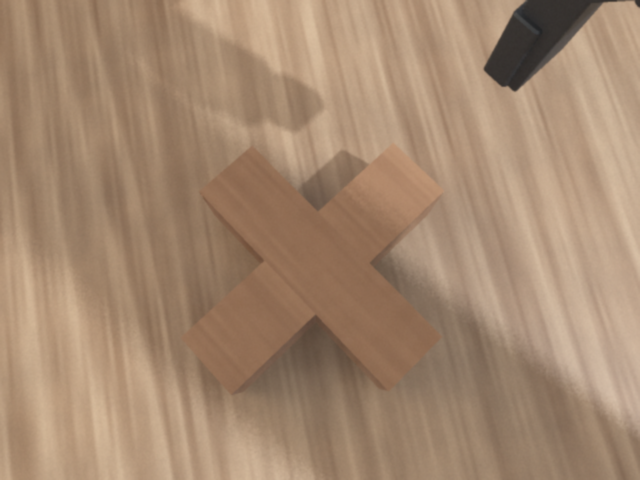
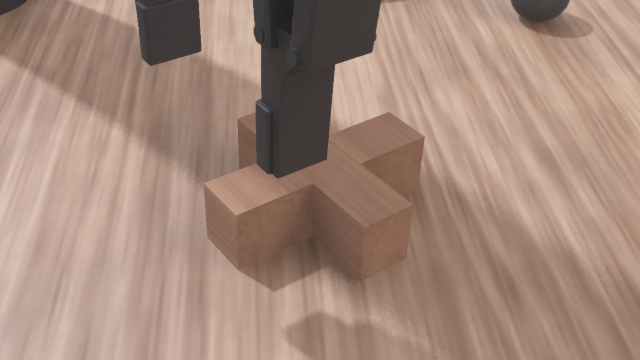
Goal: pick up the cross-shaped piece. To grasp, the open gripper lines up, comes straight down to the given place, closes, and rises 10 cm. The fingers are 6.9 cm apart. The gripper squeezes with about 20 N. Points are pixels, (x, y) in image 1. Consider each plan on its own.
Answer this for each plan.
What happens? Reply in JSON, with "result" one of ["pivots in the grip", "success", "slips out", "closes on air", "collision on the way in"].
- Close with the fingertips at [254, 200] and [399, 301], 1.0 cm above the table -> {"result": "collision on the way in"}
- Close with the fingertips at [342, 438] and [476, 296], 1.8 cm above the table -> {"result": "success"}
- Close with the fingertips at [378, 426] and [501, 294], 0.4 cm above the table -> {"result": "slips out"}
